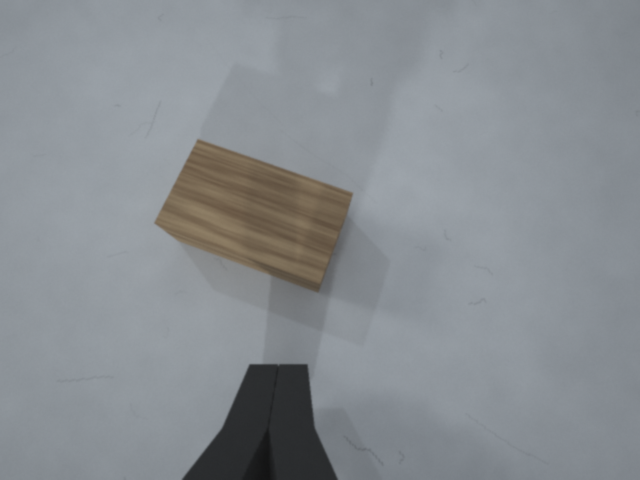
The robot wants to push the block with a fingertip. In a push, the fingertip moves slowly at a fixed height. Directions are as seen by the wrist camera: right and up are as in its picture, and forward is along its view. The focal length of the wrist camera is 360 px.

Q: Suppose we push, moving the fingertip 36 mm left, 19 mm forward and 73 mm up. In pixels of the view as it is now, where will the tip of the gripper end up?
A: (189, 180)

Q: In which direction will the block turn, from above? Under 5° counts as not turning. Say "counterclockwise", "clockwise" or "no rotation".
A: clockwise
